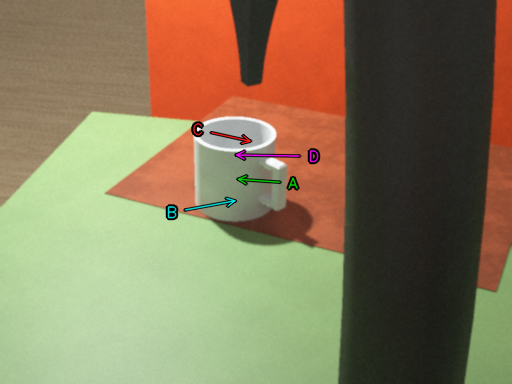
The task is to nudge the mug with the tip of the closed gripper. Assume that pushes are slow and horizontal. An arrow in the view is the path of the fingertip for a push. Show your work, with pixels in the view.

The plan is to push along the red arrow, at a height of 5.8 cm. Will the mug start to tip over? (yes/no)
Center of mass: (238, 175)
Path: (211, 132) to (250, 141)
The push is 5.8 cm up, and the edge of the base is 3.7 cm past the center of mass.
Tipping takes table friction over about 0.6, and most tables have less.
Answer: no
